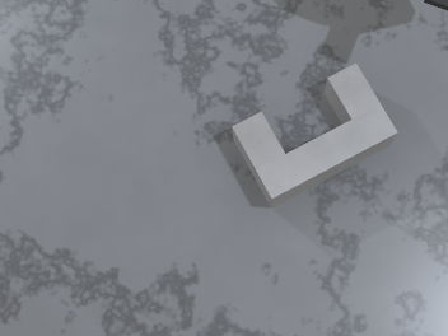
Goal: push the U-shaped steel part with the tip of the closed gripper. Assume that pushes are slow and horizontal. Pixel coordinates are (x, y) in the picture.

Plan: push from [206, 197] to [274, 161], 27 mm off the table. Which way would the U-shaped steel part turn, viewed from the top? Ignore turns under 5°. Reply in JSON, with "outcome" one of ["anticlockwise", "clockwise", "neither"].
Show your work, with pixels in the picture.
In the picture, it goes mostly right.
The center of mass is at [317, 142].
The push's line passes through the center of mass.
Pushing right, through the center of mass, slides it with almost no turn.
Answer: {"outcome": "neither"}
